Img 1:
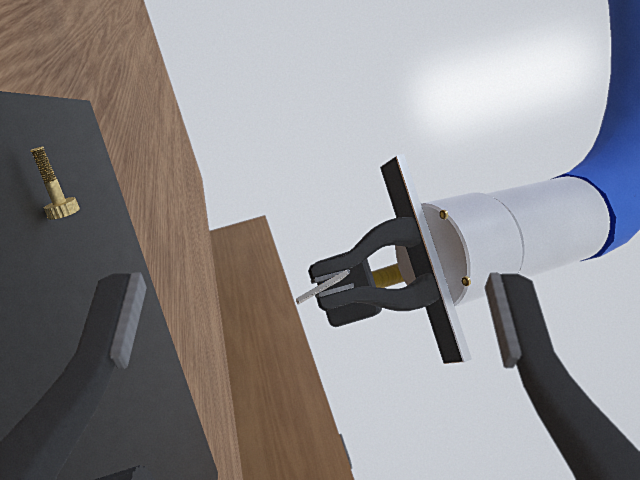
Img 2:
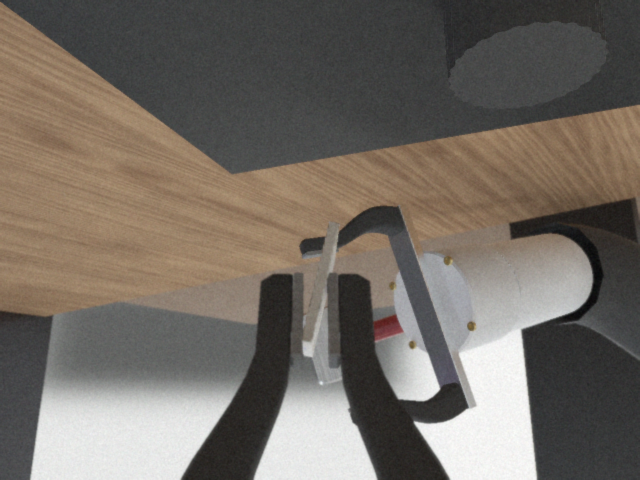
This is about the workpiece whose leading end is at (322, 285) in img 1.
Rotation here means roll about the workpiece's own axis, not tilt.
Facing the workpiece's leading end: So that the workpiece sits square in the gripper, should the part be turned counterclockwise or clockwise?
Clockwise
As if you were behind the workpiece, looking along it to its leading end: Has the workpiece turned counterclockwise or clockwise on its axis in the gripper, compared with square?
Clockwise
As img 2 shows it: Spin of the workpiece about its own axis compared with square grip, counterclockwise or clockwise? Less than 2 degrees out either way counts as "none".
Clockwise
